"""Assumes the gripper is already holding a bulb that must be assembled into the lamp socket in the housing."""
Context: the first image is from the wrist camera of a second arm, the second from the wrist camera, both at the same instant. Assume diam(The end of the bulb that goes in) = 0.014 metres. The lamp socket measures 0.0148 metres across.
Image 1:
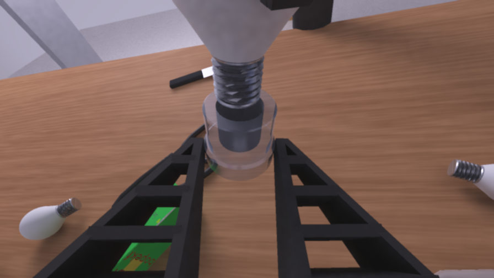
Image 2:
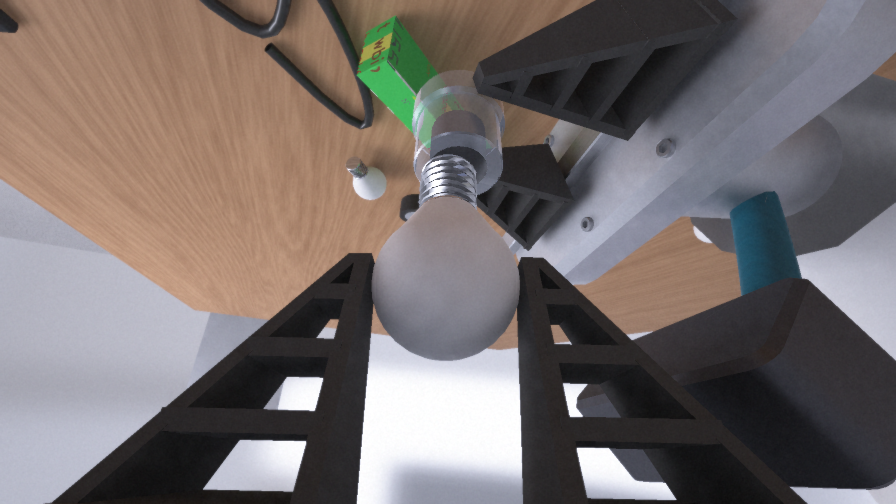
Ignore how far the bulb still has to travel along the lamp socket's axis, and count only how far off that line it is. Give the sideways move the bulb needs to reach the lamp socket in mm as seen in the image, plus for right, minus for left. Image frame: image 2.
+2 mm

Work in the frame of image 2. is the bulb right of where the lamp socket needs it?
no
